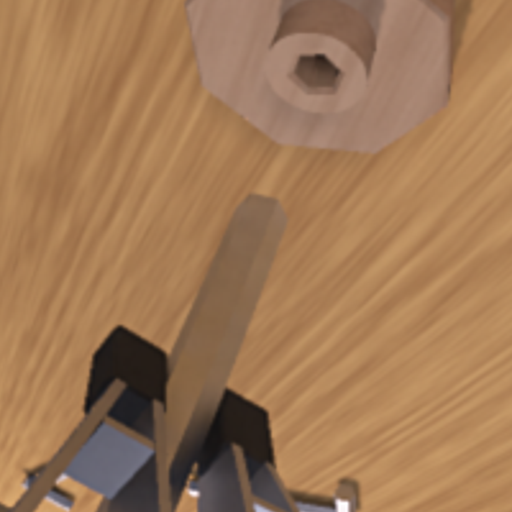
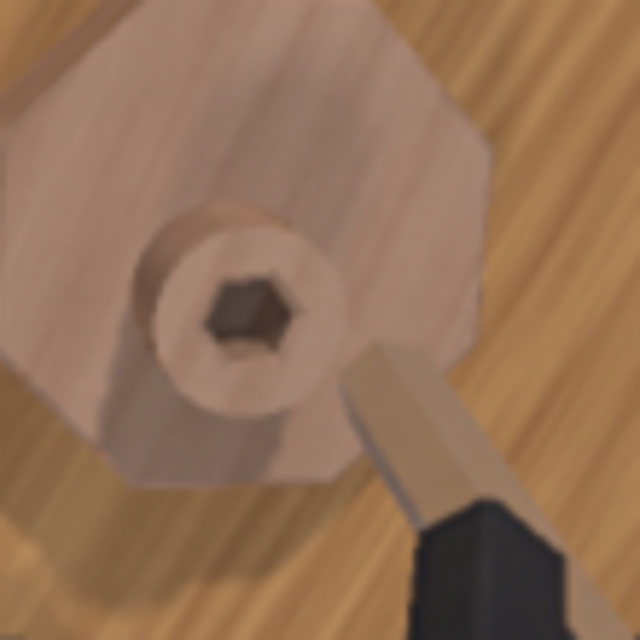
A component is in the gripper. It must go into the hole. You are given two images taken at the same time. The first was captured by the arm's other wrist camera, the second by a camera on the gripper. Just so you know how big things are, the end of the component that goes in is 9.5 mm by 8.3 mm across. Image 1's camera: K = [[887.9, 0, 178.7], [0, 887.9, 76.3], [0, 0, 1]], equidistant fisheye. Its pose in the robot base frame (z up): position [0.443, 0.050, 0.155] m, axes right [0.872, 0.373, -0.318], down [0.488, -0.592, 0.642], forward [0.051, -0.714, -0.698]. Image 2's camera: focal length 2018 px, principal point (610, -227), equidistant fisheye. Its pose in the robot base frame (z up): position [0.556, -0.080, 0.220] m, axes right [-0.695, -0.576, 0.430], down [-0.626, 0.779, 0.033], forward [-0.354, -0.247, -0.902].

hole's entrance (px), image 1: (315, 74)
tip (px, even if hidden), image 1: (263, 211)
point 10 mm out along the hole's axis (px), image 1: (304, 108)
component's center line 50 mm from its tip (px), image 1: (169, 435)
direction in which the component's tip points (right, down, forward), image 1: [0.32, -0.51, 0.80]
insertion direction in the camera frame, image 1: [0.32, -0.64, 0.70]
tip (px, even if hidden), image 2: (384, 381)
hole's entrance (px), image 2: (252, 322)
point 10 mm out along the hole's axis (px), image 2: (279, 351)
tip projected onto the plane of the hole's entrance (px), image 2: (279, 283)
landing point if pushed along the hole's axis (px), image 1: (304, 89)
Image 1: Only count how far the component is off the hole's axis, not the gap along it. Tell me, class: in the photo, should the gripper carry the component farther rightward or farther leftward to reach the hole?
It should carry it farther rightward.
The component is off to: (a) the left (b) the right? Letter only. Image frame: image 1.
a
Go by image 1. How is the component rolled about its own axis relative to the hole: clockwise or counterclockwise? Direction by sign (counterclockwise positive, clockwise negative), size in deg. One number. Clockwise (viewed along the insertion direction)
-18
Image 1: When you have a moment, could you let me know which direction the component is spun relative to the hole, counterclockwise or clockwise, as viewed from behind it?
Clockwise
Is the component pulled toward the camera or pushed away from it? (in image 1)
pushed
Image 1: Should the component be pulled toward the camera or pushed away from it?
pulled
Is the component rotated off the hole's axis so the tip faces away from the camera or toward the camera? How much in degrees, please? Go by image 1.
away, 10°
